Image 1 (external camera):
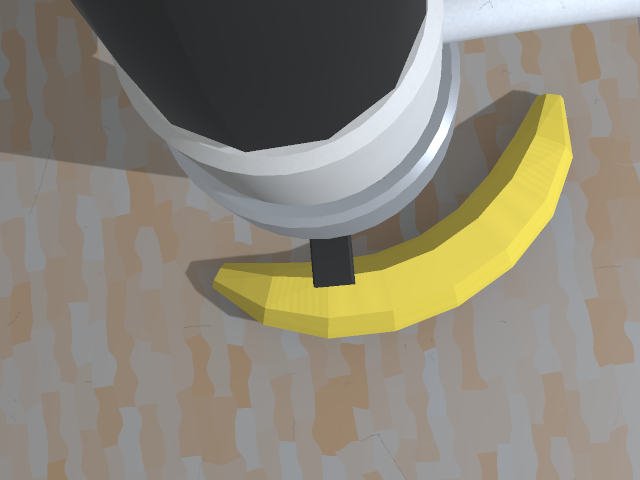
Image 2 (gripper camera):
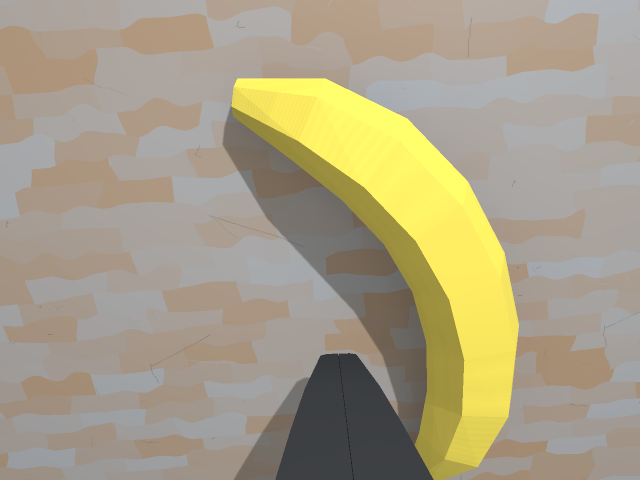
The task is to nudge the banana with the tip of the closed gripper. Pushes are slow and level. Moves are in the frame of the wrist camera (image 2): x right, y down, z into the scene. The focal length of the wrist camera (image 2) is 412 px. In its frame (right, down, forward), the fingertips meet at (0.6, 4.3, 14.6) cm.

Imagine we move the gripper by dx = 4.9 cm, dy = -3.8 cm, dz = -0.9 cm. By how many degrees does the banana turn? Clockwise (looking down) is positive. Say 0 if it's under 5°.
-22
